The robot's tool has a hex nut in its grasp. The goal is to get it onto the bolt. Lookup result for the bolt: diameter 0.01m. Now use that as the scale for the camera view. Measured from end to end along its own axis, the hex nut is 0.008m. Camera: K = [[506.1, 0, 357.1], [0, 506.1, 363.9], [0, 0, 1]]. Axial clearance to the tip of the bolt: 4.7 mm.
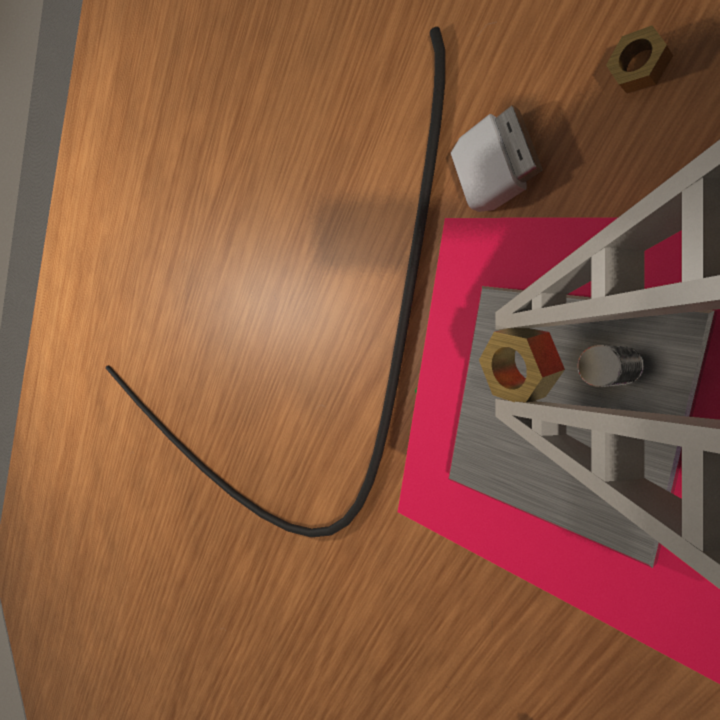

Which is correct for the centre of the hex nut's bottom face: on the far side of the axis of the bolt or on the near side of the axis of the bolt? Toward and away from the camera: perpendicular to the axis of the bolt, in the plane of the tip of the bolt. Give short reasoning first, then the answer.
Leading end at (532, 360), bolt at (598, 365)
Gap along the axis ≈ 4.7 mm
Pushed straight on, it lands at (540, 360)
Its miss has a component of 57.5 px to the far side
Scale that way ≈ 4.19 px/mm
Offset = 57.5 / 4.19 = 13.7 mm
=> far side
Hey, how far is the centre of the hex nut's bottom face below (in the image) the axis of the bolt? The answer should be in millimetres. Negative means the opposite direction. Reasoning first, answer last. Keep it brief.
Leading end at (532, 360), bolt at (598, 365)
Gap along the axis ≈ 4.7 mm
Pushed straight on, it lands at (540, 360)
Its miss has a component of 4.9 px toward the top of the picture
Scale that way ≈ 4.18 px/mm
Offset = 4.9 / 4.18 = 1.2 mm
=> -1.2
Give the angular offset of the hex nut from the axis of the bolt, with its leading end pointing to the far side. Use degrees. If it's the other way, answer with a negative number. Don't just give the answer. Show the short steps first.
Leading end at (532, 360)
10 mm back along its center line: (504, 369)
If it were straight, that would be at (511, 360)
The difference has a component of 8.6 px to the far side
At about 3.99 px/mm, that's 8.6 / 3.99 = 2.2 mm
Its back end leans asin(2.2 / 10) = 13° that way, so its leading end points to the near side
=> -13
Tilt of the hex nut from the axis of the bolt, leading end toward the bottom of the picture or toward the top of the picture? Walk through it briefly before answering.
Leading end at (532, 360)
10 mm back along its center line: (504, 369)
If it were straight, that would be at (511, 360)
The difference has a component of 9.4 px toward the bottom of the picture
At about 4.34 px/mm, that's 9.4 / 4.34 = 2.2 mm
Its back end leans asin(2.2 / 10) = 13° that way, so its leading end points toward the top of the picture
=> up
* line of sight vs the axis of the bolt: 19 deg
